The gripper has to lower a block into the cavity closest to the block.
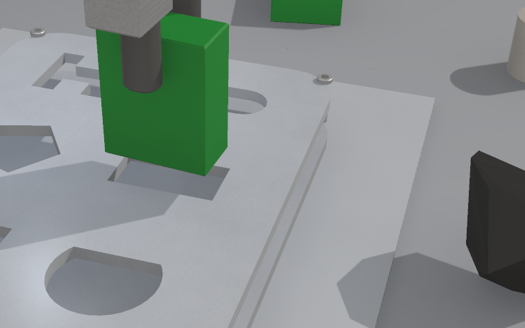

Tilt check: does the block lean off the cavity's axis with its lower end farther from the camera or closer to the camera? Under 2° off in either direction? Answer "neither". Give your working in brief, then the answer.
Lower end at (166, 151)
30 mm back along its center line: (164, 74)
If it were straight, that would be at (164, 74)
The difference has a component of 0.0 px farther from the camera
At about 1.45 px/mm, that's 0.0 / 1.45 = 0.0 mm
Its top leans asin(0.0 / 30) = 0° that way
=> neither
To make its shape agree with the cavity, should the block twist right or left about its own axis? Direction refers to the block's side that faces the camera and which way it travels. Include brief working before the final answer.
Across its lower end, its midline runs from (120, 139) to (214, 162)
Matched to the cavity, that would run from (118, 142) to (216, 160)
So it's rolled about 5° left
=> Right
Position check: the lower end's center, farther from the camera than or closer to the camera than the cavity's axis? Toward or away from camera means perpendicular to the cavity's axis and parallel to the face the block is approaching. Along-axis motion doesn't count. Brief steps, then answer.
Lower end at (166, 151), cavity at (169, 174)
Gap along the axis ≈ 11.6 mm
Pushed straight in, it lands at (167, 178)
Its miss has a component of 4.1 px closer to the camera
Scale that way ≈ 1.59 px/mm
Offset = 4.1 / 1.59 = 2.6 mm
=> Closer
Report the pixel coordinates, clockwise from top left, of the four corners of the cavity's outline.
(129, 150), (230, 168), (212, 200), (107, 180)
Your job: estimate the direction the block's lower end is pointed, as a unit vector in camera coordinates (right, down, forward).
[-0.04, 0.81, 0.58]
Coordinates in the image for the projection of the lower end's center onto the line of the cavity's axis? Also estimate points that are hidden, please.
(168, 147)
